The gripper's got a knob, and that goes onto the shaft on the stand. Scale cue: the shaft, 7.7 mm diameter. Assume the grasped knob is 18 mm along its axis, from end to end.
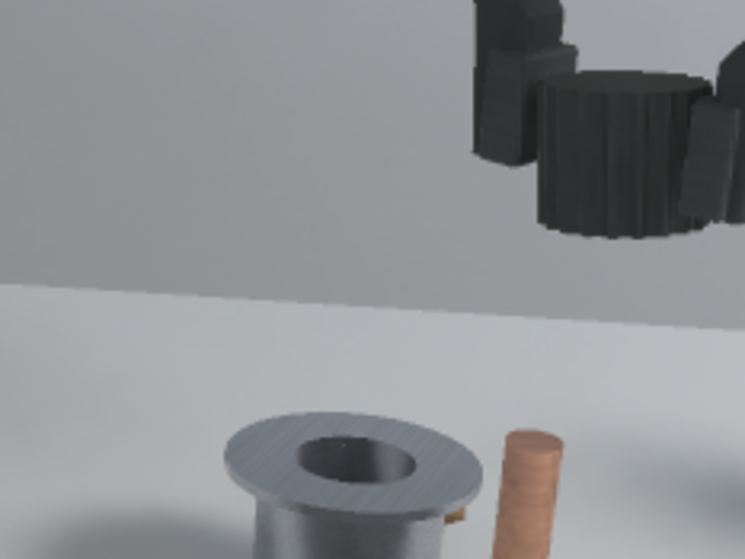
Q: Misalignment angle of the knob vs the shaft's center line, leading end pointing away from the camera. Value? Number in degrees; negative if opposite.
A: -4

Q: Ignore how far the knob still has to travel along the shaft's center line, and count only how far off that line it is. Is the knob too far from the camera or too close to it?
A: Too far from the camera, by 8.8 mm.

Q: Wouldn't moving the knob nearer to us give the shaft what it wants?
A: Yes

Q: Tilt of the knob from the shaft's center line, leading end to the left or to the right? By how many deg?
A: right, 8 degrees

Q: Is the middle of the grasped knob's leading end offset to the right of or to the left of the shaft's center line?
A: right

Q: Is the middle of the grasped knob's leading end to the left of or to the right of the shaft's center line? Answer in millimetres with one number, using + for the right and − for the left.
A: 7.7

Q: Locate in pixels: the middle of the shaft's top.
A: x=534, y=440

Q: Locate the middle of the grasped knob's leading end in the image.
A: x=623, y=221

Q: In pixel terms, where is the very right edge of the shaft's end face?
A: x=564, y=444

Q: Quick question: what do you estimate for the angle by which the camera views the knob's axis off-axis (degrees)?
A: 79 degrees

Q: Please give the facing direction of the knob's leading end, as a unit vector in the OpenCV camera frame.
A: [-0.02, 0.92, 0.39]

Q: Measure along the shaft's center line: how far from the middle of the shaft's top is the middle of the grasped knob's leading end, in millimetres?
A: 28.3 mm

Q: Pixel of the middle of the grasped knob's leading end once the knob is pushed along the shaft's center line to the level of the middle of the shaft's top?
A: x=595, y=424

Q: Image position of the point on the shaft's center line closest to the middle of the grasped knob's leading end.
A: x=561, y=231

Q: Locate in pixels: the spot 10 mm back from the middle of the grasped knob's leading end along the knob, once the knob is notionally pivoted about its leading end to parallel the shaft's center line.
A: x=634, y=144

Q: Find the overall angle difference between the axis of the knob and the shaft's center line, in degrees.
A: 8 degrees
